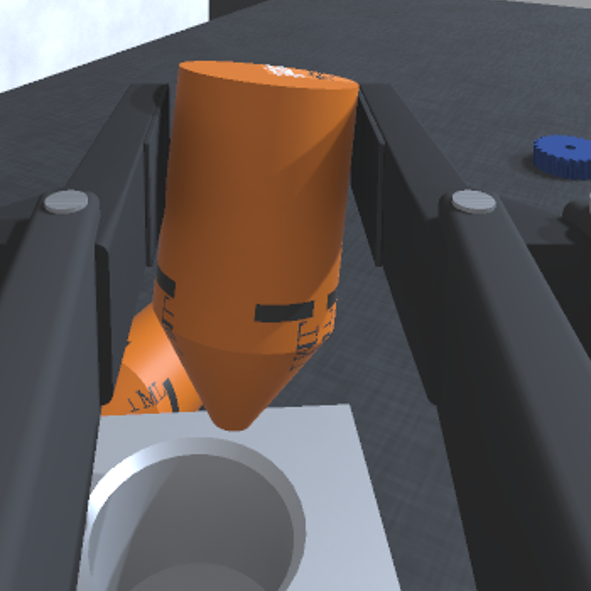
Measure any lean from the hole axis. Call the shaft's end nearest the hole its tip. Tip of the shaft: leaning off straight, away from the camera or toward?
Toward

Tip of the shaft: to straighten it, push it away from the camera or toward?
Away

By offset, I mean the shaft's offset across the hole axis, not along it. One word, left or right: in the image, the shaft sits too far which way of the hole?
right

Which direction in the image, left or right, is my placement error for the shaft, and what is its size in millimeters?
Right, 6.8 mm

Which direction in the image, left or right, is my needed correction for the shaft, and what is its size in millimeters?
Left, 6.8 mm

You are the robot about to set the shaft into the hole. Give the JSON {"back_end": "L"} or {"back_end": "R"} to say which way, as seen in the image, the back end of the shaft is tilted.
{"back_end": "R"}

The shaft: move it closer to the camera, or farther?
Closer
